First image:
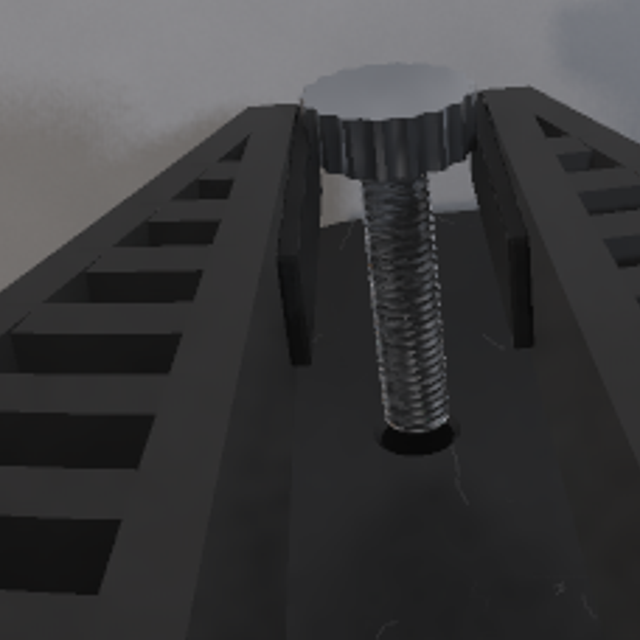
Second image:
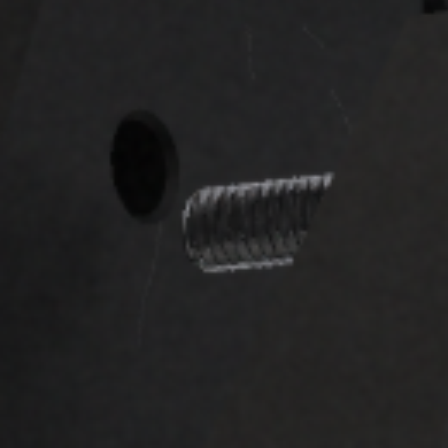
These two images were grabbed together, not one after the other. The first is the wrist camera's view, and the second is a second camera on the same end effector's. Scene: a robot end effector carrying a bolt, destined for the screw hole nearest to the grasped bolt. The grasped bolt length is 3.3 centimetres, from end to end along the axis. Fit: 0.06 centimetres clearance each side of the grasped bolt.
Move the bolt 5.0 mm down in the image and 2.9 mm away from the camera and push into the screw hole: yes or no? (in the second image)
No. That move goes the wrong way. Move the bolt 5.0 mm up in the image and 2.9 mm away from the camera. Then push it straight in.
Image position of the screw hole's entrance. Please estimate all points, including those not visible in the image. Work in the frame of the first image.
(417, 430)
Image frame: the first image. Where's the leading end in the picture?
(417, 417)
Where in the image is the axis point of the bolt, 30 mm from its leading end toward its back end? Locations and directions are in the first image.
(389, 120)
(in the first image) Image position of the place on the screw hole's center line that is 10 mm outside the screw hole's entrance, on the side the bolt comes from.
(408, 348)
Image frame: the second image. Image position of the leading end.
(202, 230)
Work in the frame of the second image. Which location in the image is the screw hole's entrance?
(146, 167)
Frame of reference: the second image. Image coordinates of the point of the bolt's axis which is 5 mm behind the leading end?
(264, 224)
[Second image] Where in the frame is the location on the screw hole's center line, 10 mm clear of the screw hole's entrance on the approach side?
(267, 152)
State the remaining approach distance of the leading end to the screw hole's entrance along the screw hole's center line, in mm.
5.9 mm
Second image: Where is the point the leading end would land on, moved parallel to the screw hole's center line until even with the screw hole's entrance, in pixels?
(130, 238)
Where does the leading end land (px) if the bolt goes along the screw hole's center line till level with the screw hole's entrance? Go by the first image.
(422, 465)
